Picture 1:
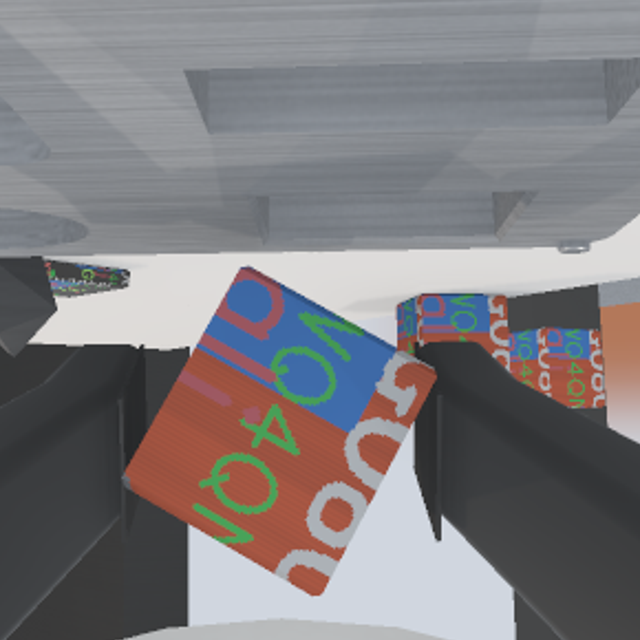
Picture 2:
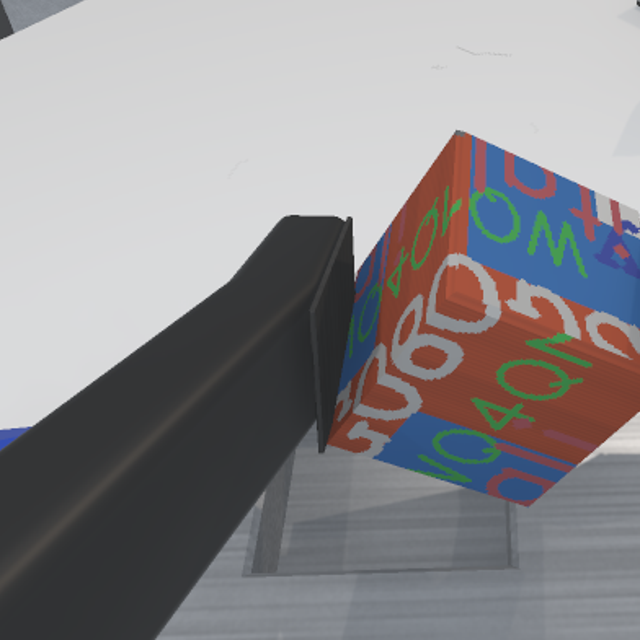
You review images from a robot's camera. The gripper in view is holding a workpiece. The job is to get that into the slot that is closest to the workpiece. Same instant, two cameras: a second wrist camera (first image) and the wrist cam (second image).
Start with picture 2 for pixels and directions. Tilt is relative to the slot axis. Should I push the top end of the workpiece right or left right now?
Left
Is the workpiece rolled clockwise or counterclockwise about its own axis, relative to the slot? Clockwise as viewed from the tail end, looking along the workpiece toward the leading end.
clockwise
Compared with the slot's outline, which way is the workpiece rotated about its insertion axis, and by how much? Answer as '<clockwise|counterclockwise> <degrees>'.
clockwise 3
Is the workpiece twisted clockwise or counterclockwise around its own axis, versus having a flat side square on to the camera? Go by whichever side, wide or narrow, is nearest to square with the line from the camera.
counterclockwise
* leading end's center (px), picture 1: [336, 324]
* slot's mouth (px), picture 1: [386, 221]
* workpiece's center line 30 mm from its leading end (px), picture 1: [230, 519]
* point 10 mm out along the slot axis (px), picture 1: [388, 292]
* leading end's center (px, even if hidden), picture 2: [435, 385]
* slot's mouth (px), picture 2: [389, 448]
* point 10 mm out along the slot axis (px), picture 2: [384, 409]
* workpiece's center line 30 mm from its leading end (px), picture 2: [551, 254]
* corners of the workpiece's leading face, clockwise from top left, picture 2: [359, 280], [516, 340], [519, 502], [331, 443]
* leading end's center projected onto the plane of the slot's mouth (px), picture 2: [438, 442]
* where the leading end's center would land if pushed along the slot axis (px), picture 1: [334, 223]
